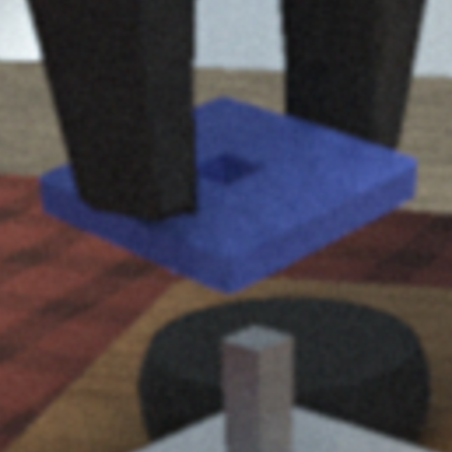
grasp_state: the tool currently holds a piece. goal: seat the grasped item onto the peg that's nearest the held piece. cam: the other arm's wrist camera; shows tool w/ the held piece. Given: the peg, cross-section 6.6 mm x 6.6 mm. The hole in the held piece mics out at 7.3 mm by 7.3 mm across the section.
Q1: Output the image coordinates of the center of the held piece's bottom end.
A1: [225, 203]
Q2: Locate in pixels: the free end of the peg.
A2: [256, 337]
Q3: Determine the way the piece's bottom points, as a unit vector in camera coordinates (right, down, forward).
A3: [0.09, 0.83, 0.55]
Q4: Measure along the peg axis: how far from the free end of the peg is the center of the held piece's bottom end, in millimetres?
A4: 19.1 mm
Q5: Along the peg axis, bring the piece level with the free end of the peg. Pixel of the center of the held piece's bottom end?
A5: [229, 340]
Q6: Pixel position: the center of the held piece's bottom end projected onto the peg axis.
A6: [253, 200]
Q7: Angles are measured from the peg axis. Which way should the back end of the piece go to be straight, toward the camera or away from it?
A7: Away from the camera, by 10°.
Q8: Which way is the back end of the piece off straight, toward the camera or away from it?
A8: Toward the camera, by 10°.
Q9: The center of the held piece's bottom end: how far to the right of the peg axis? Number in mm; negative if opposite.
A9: -3.6
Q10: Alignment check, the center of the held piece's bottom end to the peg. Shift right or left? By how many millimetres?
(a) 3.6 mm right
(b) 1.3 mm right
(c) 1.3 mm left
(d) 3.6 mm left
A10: a
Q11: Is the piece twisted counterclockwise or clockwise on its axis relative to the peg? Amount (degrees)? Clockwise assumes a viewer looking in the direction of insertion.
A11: 2 deg clockwise
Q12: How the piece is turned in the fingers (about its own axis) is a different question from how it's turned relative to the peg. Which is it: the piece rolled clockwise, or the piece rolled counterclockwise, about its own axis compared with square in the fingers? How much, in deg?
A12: 1 deg clockwise
